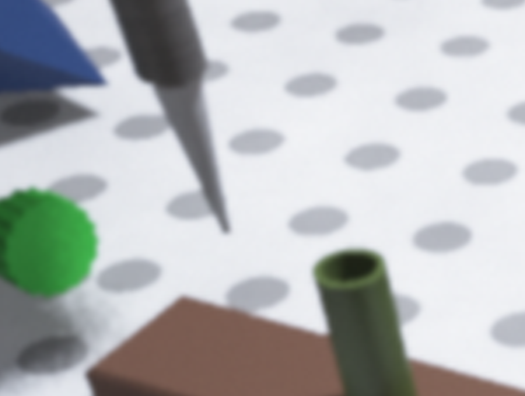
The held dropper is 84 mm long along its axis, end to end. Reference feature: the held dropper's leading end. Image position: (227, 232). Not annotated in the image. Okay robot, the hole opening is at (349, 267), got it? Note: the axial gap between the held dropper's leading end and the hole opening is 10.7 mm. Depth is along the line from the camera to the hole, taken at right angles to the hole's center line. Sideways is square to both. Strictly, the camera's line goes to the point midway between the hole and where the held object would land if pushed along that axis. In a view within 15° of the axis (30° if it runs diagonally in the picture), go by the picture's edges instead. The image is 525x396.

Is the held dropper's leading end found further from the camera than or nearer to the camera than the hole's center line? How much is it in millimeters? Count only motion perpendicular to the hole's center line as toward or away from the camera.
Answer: 1.4 mm nearer
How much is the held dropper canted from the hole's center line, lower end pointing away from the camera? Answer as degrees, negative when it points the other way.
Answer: 1.1
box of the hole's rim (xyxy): [320, 251, 378, 283]
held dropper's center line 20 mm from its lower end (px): (186, 111)
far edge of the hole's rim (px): (344, 252)
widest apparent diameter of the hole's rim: 59 px
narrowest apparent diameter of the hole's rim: 30 px
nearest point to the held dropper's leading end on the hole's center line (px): (334, 208)
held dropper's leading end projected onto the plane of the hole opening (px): (245, 291)
